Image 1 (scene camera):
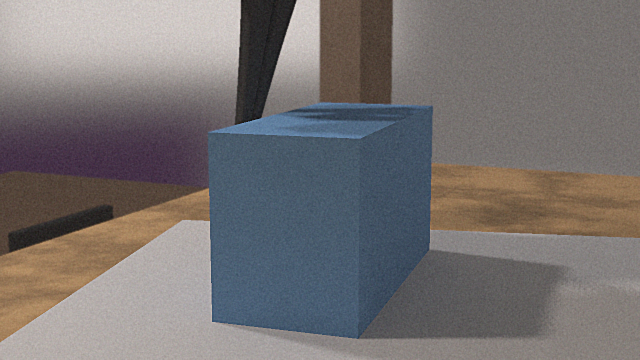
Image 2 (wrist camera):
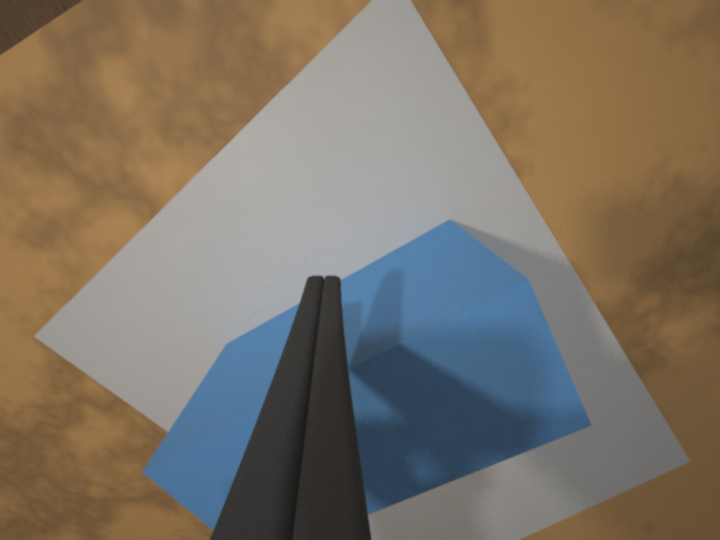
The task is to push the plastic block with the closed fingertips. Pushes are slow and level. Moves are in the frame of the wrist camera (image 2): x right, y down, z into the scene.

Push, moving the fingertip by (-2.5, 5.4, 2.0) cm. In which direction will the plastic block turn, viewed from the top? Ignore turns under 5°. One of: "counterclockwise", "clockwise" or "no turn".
counterclockwise

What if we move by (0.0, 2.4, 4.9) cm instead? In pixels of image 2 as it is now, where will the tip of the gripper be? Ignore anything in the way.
(336, 328)

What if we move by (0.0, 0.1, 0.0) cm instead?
(324, 282)

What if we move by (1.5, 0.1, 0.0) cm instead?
(371, 282)

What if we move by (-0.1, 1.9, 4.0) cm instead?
(332, 321)
